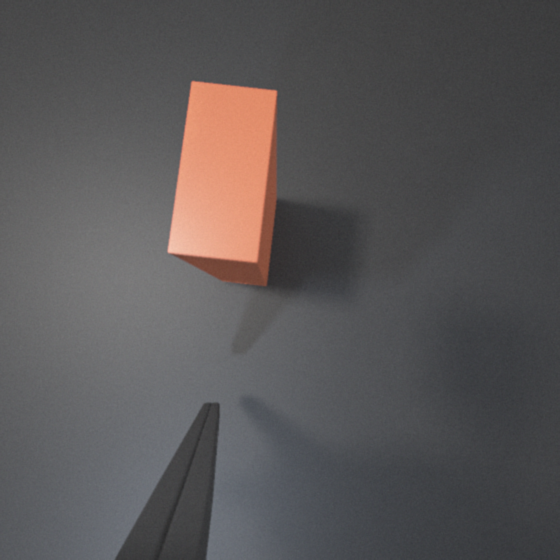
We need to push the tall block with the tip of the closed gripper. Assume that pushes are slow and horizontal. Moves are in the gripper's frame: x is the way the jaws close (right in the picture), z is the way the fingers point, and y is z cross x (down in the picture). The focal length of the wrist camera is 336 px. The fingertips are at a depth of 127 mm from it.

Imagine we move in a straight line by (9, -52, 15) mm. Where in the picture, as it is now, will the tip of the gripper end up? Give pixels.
(235, 263)

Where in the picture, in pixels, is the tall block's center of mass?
(241, 216)

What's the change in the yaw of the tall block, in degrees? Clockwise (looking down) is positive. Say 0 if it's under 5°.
0
